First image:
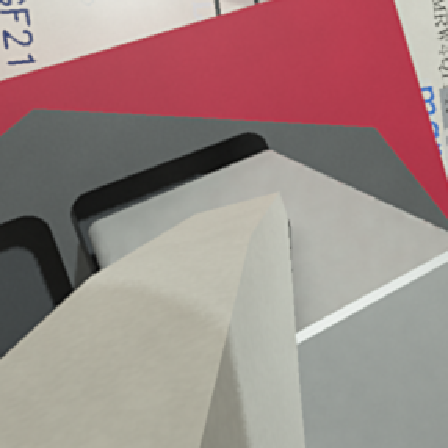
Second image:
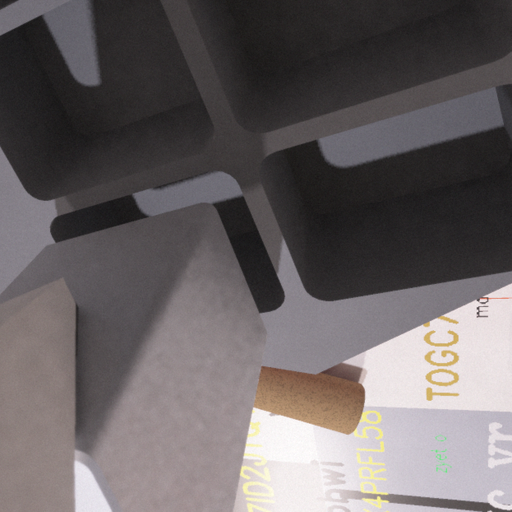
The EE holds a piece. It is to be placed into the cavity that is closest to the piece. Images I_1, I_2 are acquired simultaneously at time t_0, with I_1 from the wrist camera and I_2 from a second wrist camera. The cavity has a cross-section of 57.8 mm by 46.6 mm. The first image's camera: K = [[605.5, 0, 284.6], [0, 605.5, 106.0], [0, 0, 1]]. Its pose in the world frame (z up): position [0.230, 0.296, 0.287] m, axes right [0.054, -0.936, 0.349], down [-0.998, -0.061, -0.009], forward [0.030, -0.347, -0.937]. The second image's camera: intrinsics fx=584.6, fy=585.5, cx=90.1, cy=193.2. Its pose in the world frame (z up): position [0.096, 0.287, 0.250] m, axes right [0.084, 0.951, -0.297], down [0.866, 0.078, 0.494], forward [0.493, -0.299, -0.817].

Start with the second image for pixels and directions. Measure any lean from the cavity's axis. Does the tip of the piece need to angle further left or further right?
Further left
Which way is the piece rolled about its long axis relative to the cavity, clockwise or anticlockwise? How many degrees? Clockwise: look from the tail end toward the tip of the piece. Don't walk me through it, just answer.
anticlockwise, 1°
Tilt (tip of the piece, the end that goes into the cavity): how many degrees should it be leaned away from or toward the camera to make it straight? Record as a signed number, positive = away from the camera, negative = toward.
-5°
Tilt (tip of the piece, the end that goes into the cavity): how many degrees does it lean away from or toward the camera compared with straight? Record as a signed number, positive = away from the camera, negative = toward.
5°
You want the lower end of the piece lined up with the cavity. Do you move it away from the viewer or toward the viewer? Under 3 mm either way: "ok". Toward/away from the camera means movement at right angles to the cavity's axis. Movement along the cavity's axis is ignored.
ok
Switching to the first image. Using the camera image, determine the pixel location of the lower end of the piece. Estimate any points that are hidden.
(208, 253)
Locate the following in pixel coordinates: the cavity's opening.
(195, 238)
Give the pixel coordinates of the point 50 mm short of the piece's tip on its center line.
(286, 341)
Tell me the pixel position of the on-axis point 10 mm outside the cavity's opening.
(203, 245)
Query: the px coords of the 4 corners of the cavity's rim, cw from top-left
(63, 200), (261, 125), (309, 271), (123, 360)
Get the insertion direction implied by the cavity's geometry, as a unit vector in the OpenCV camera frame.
[-0.35, 0.01, 0.94]
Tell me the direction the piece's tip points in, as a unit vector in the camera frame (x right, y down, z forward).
[-0.40, -0.11, 0.91]
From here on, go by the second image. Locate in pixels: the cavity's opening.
(162, 262)
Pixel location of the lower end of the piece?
(150, 290)
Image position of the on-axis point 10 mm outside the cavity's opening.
(155, 284)
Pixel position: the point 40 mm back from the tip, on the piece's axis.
(95, 391)
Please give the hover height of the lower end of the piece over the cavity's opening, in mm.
14.0 mm
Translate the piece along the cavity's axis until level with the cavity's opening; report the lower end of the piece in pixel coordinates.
(160, 259)
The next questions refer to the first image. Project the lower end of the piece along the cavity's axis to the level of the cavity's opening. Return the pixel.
(197, 242)
